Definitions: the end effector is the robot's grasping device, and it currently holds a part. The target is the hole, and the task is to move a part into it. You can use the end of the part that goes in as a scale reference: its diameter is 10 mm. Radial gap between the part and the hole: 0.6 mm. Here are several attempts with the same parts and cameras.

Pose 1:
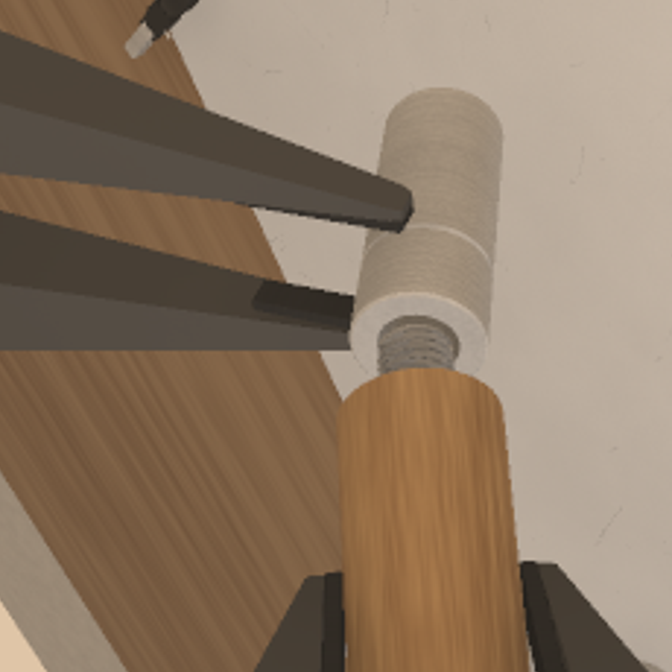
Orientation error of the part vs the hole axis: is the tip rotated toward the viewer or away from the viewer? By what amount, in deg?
4° toward
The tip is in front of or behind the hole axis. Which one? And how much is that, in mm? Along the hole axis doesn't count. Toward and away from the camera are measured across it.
3.9 mm in front

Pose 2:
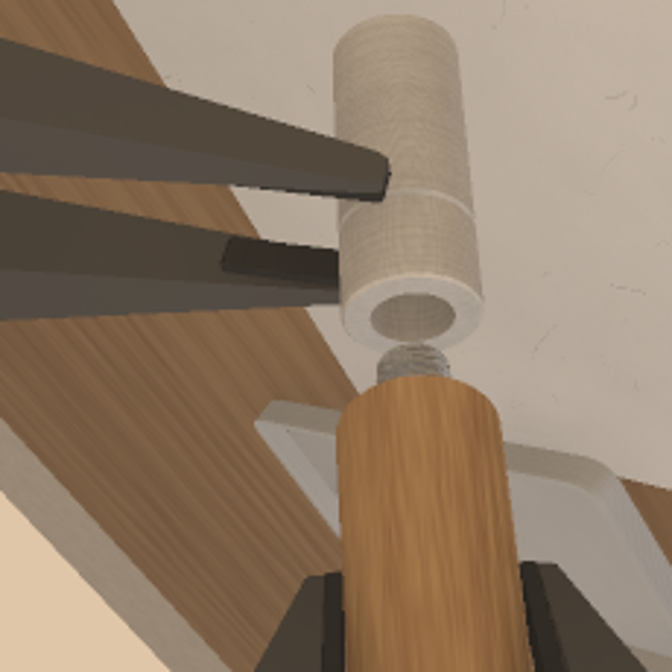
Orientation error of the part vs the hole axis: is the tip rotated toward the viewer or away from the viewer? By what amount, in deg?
14° away
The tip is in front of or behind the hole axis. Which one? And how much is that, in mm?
5.6 mm behind

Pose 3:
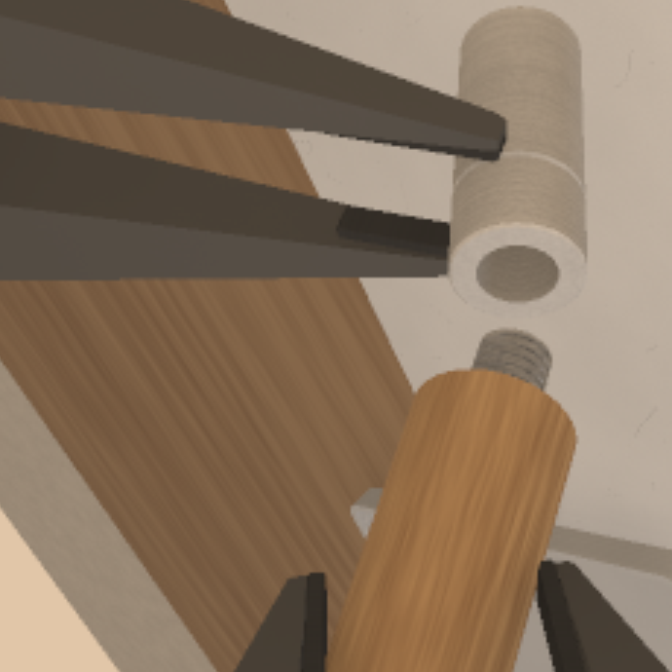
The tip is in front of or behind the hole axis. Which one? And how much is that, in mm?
1.6 mm behind

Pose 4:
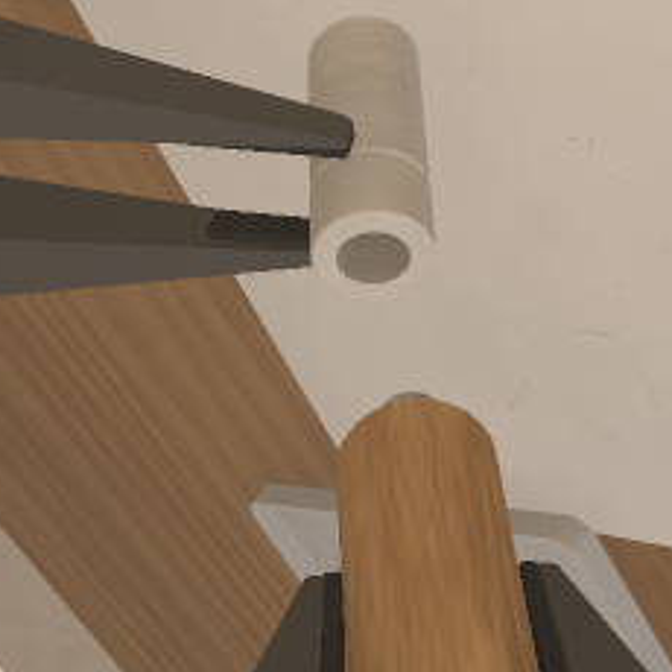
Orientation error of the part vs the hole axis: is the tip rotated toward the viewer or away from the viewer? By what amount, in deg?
22° away
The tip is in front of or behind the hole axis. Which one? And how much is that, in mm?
1.0 mm behind

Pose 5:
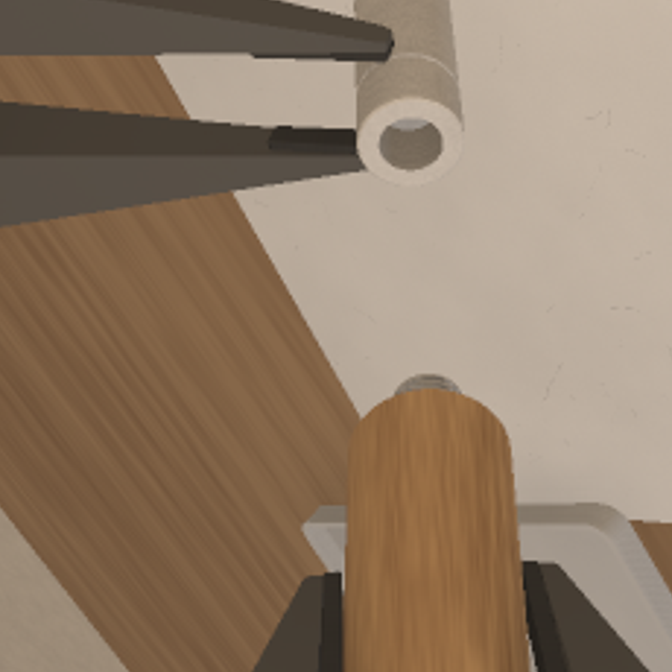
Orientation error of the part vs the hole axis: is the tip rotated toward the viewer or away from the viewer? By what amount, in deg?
11° away
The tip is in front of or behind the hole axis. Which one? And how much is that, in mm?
7.3 mm in front

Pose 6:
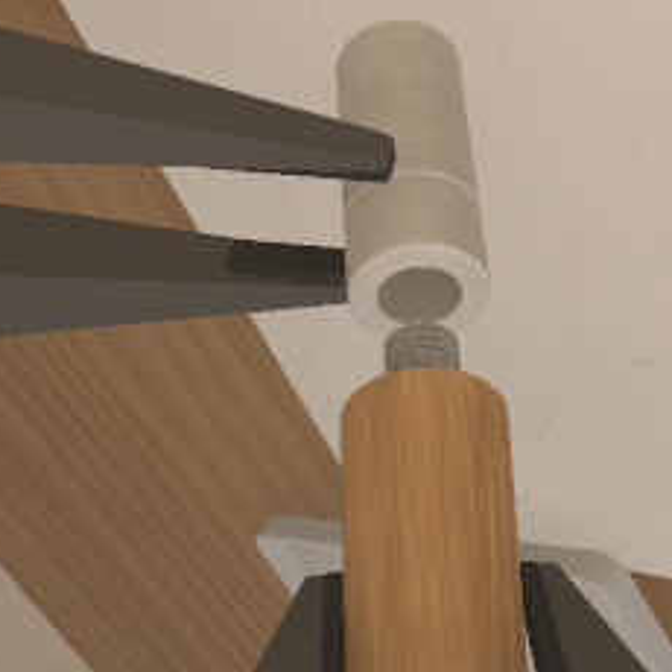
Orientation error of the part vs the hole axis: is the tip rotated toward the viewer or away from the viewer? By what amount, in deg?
1° toward
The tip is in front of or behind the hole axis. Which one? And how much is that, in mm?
4.1 mm behind
